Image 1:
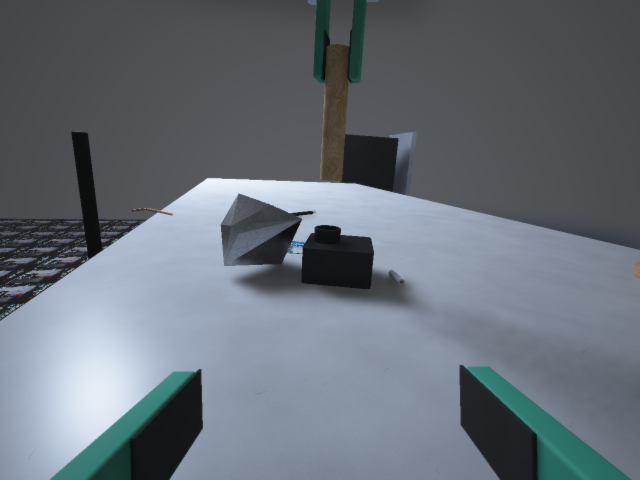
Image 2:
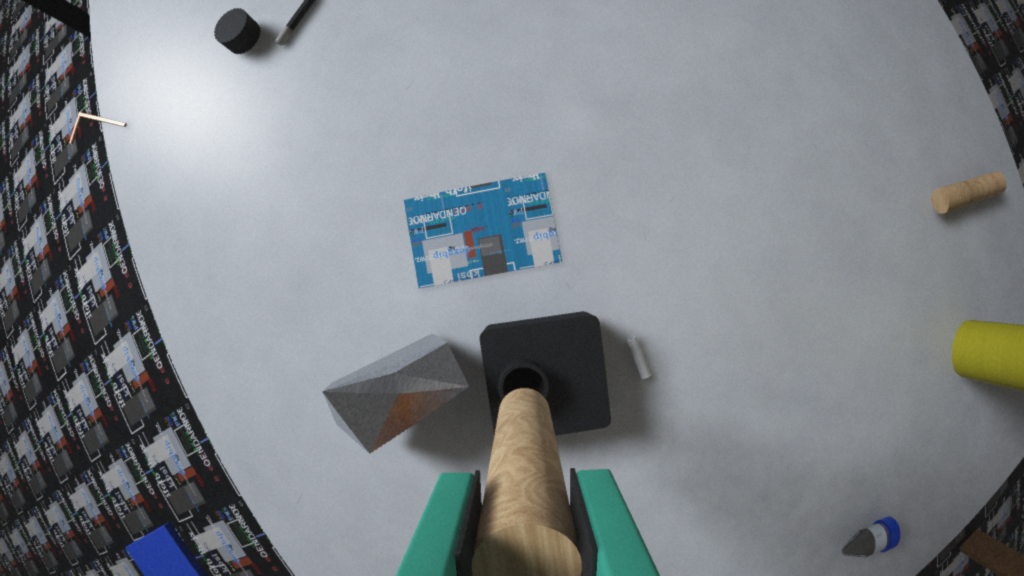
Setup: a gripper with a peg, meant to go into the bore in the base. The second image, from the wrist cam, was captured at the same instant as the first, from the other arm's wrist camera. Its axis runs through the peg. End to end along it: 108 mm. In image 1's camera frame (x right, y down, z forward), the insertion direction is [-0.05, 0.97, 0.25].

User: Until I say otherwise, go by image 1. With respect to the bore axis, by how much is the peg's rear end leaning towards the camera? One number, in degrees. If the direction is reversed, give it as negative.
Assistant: 0
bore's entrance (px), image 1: (327, 227)
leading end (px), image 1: (330, 180)
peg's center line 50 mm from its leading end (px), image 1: (334, 122)
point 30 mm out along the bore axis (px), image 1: (329, 196)
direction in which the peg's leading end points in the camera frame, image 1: [-0.05, 0.97, 0.25]
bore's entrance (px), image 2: (523, 387)
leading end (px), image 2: (524, 412)
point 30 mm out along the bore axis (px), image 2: (523, 403)
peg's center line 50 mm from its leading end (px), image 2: (525, 458)
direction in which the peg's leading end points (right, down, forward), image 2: [0.02, -0.01, 1.00]
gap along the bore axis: 45 mm
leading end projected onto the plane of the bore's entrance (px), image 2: (523, 387)
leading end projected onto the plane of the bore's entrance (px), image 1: (328, 227)
